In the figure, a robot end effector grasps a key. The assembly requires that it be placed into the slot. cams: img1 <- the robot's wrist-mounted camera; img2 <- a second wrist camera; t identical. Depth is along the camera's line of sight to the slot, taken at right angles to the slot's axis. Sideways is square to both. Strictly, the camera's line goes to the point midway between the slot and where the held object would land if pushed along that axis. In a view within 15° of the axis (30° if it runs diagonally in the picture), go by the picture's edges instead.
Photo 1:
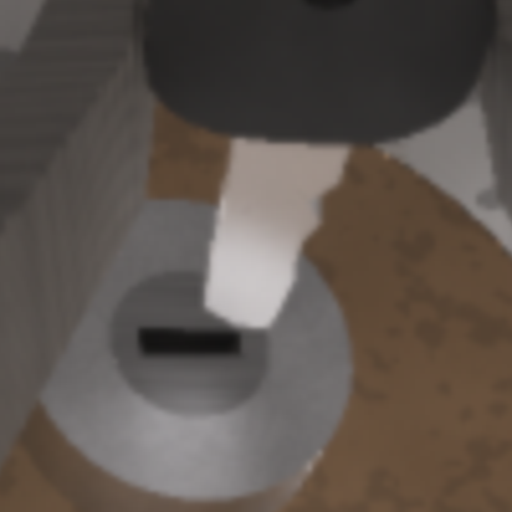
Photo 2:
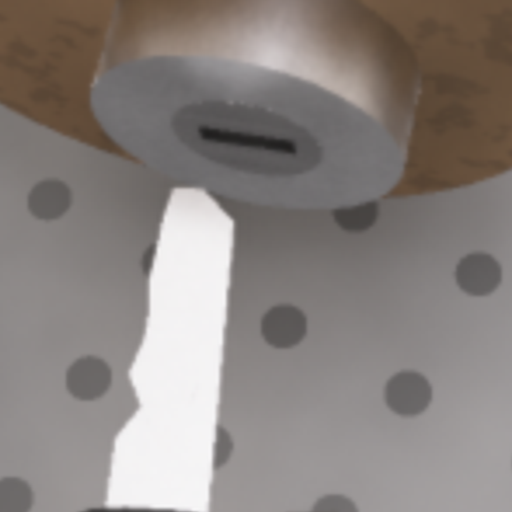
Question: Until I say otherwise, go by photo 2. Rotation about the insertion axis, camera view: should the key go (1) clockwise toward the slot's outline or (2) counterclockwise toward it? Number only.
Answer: 2

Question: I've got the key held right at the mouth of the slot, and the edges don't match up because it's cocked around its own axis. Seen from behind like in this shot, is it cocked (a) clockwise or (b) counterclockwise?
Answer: a

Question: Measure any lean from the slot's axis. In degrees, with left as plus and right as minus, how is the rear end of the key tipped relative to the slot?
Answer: -8°

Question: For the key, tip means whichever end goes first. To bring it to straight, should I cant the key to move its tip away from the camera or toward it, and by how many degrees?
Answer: Tip toward the camera, 3°

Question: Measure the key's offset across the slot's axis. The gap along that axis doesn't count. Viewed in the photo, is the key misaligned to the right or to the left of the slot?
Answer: Left
